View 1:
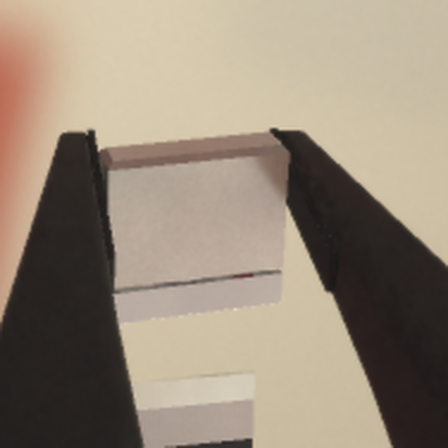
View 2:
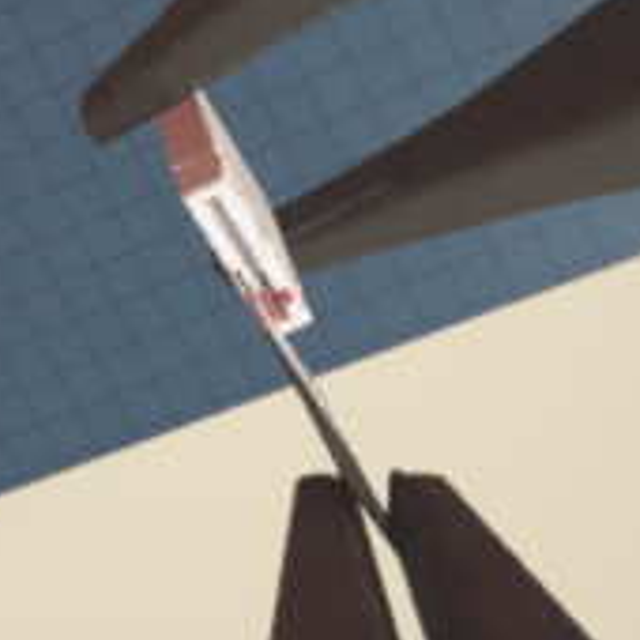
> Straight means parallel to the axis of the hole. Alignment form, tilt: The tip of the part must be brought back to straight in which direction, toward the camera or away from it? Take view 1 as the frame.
The tip must be brought back 6.4° toward the camera.
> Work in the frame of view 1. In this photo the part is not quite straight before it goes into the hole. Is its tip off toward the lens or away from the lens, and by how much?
Away from the lens, 6.4°
